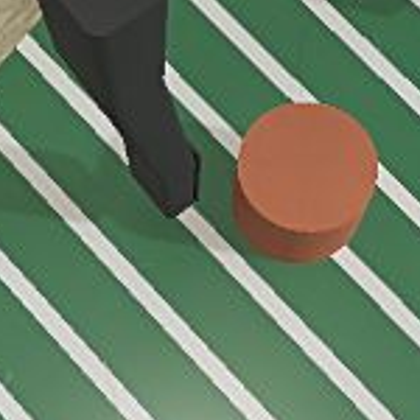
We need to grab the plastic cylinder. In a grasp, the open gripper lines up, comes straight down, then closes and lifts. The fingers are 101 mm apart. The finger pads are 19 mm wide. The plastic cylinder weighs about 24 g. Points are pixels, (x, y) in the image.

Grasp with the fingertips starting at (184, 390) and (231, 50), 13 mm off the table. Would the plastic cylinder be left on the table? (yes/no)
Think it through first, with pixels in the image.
Way in: clear.
The fingers overlap it by 11 mm from their tips.
They only catch its edge, so the first finger pushes it aside.
Answer: yes
